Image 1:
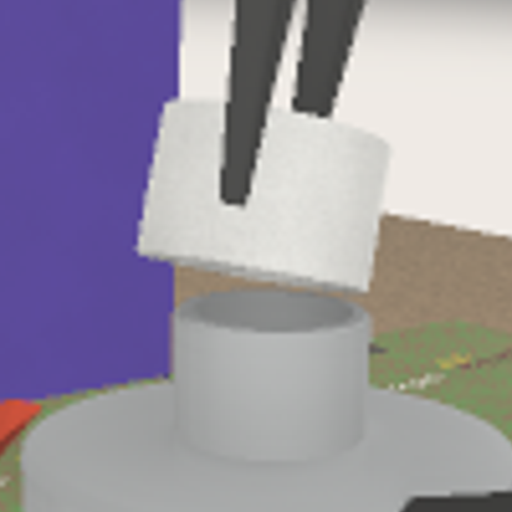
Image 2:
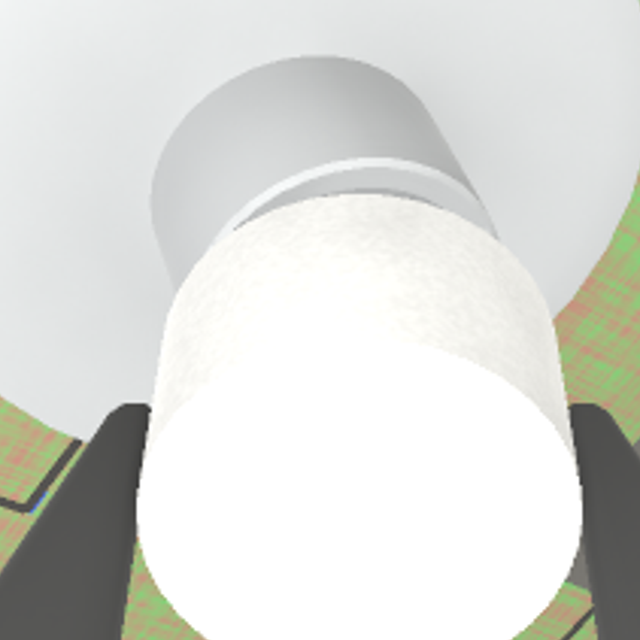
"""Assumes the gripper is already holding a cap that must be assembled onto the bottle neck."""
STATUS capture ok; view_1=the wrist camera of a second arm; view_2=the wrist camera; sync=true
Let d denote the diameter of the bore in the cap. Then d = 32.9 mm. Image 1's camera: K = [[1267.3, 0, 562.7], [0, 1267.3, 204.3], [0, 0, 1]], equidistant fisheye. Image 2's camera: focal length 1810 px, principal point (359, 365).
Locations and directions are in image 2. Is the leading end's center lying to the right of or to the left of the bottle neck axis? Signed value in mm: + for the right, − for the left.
-1.6
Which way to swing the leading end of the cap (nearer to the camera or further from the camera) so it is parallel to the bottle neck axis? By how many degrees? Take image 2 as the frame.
Nearer, 10°
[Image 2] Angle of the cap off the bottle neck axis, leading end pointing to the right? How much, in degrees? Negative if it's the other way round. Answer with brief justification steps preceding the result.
Leading end at (359, 365)
20 mm back along its center line: (359, 497)
If it were straight, that would be at (421, 507)
The difference has a component of 52.4 px to the left
At about 11.61 px/mm, that's 52.4 / 11.61 = 4.5 mm
Its back end leans asin(4.5 / 20) = 13° that way, so its leading end points to the right
Final answer: +13
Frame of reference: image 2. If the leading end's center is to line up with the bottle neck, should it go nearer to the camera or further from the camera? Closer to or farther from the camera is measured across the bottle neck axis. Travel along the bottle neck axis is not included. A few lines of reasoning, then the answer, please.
Image 2: leading end at (359, 365), bottle neck at (349, 301)
Image 1: leading end at (251, 274), bottle neck at (272, 309)
Let g be the gap along the axis, d the offset away from image 2's camera, and s the offset to the right in image 2
s ≈ -1.6 mm
In image 2 it looks 6.0 mm out along the axis: 0.64 g + 0.77 d + 0.01 s = 6.0
In image 1 it looks 5.5 mm out along the axis: 0.97 g - 0.03 d - 0.22 s = 5.5
Solving: g = 5.4 mm, d = 3.3 mm
Final answer: Nearer
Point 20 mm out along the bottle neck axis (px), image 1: (276, 183)
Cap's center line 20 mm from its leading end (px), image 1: (273, 150)
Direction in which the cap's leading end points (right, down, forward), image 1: [-0.15, 0.98, -0.14]
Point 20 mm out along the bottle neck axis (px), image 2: (409, 434)
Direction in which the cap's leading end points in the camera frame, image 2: [0.00, -0.57, 0.82]
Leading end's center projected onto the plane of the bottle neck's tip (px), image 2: (344, 332)
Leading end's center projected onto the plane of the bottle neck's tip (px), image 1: (250, 307)
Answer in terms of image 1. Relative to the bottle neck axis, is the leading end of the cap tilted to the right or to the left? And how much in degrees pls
Left, 8°
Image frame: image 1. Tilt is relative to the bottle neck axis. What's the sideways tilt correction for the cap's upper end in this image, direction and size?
Left, 8°
